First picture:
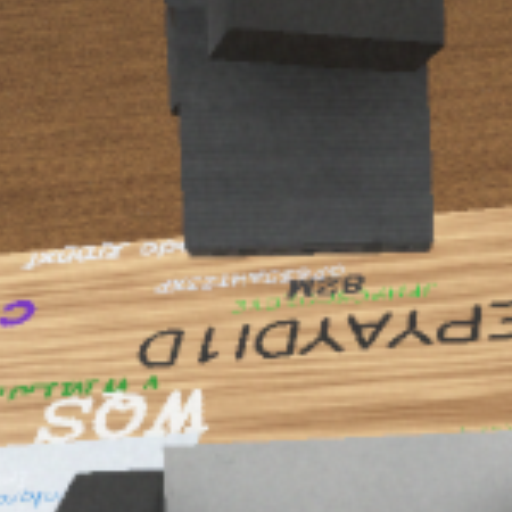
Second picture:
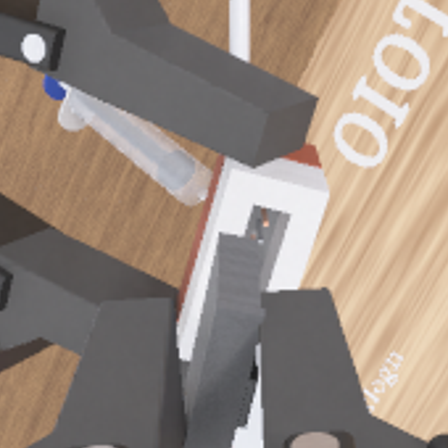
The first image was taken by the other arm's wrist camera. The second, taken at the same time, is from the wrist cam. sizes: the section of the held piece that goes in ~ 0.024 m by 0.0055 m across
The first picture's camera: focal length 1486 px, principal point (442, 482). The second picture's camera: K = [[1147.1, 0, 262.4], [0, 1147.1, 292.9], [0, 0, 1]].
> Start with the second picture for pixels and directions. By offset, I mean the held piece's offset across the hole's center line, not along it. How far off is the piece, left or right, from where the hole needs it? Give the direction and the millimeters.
4.9 mm left
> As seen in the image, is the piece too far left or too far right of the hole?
Too far left
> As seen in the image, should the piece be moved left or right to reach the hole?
Right
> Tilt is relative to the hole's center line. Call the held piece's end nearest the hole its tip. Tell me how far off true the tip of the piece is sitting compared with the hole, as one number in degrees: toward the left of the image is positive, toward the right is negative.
-2°
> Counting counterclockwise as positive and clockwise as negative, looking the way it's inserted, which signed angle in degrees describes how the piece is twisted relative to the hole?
3°
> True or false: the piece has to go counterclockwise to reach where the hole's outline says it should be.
False.
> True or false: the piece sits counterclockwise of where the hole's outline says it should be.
True.
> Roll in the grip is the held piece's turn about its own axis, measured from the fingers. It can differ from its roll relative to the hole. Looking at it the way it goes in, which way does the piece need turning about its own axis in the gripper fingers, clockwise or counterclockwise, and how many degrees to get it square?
16° counterclockwise
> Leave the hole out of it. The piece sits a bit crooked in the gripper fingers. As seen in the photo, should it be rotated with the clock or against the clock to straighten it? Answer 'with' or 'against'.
against
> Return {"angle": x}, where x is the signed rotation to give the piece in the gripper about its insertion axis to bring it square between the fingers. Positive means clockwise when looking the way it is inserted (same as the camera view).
{"angle": -16}
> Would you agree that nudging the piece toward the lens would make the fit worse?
Yes
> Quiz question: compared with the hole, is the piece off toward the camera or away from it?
Toward it
